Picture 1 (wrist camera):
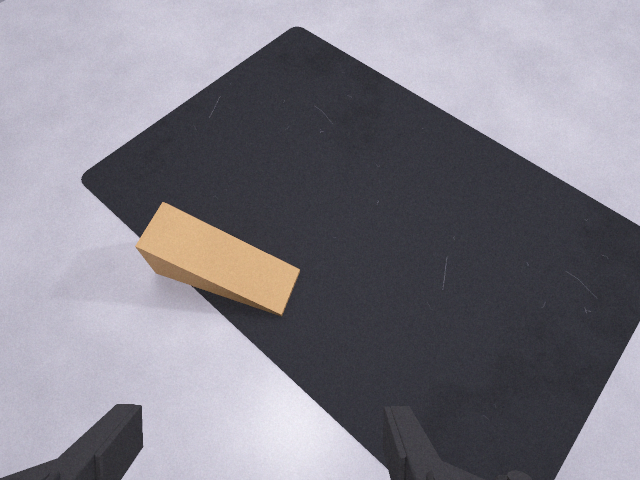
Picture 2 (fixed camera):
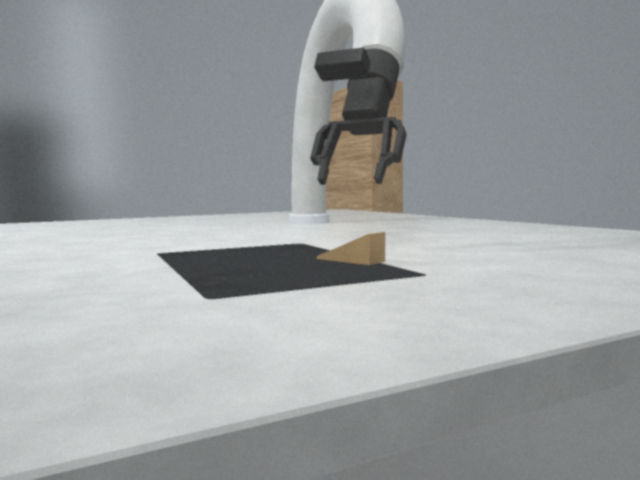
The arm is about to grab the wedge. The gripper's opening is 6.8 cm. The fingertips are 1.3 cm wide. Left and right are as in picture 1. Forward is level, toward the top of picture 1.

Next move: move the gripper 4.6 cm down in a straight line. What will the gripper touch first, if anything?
Nothing
